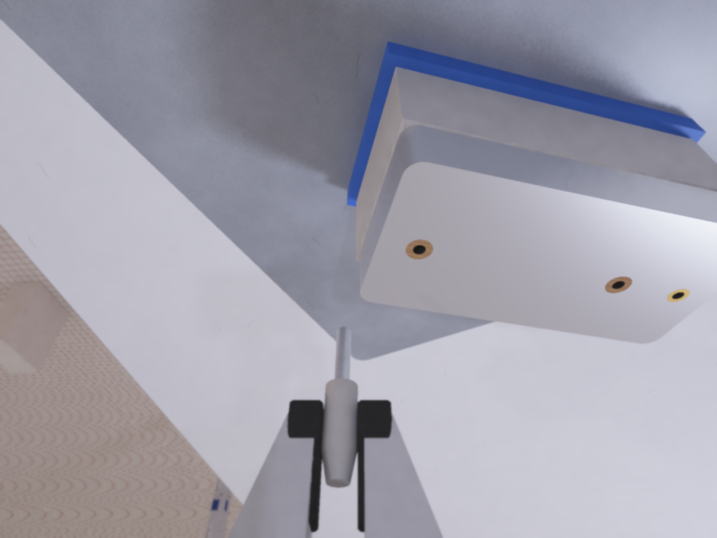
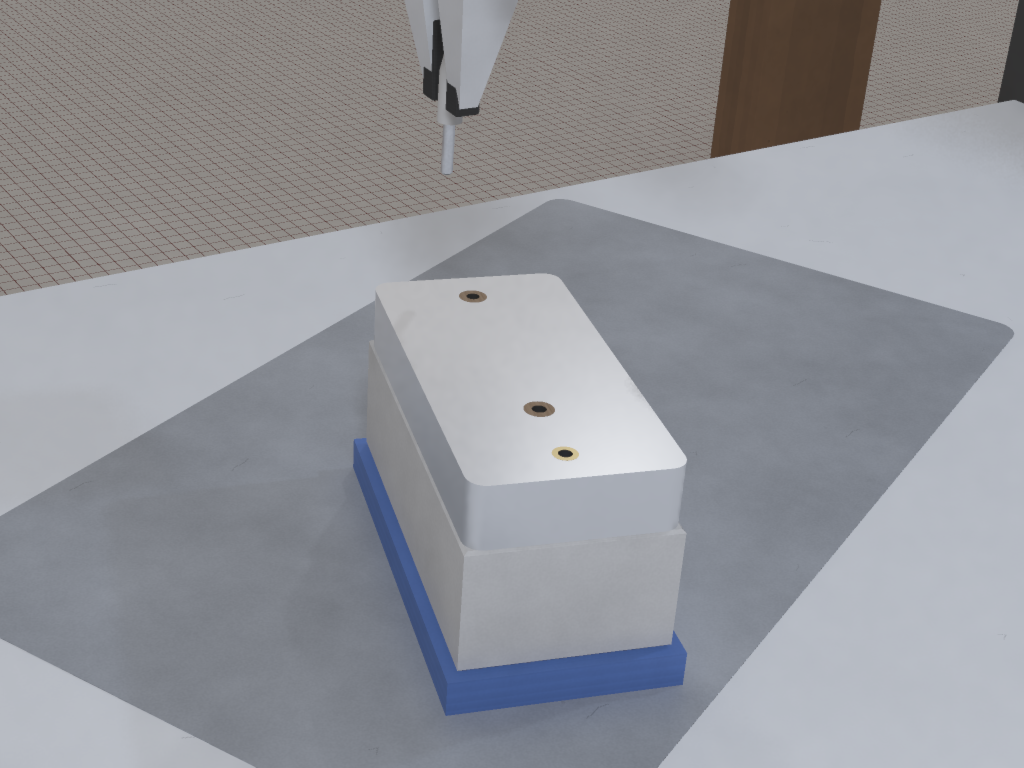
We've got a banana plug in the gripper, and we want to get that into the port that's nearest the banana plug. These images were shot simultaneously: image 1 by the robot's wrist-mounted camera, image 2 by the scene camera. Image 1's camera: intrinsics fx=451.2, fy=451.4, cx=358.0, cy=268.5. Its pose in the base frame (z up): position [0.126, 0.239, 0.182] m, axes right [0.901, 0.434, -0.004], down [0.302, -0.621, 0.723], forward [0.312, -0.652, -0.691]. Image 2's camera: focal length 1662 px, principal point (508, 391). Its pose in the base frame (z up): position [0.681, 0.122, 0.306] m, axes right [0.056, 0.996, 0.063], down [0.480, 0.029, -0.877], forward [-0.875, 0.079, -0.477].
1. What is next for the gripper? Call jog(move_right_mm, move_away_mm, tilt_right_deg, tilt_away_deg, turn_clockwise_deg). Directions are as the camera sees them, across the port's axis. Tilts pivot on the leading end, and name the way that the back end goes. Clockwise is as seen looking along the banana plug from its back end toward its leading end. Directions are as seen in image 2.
jog(10.8, -21.9, -1, -1, 0)
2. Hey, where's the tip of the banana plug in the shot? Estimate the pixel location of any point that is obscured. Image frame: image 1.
(344, 329)
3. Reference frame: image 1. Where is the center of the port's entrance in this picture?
(419, 249)
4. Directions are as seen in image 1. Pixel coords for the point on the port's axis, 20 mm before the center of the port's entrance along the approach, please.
(425, 295)
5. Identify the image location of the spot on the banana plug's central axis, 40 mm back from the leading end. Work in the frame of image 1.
(338, 476)
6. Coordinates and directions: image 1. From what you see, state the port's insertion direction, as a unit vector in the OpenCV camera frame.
[0.00, -0.72, 0.69]
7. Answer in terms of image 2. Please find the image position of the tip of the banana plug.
(446, 173)
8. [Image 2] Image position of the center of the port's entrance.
(472, 296)
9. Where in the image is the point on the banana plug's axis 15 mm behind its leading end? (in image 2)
(449, 129)
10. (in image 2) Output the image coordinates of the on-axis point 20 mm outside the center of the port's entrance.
(476, 240)
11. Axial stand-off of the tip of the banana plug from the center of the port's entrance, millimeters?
34 mm
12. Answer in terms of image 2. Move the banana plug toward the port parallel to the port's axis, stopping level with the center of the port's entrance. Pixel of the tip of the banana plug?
(441, 267)
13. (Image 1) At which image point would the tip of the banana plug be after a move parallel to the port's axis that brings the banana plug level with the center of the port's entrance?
(346, 247)
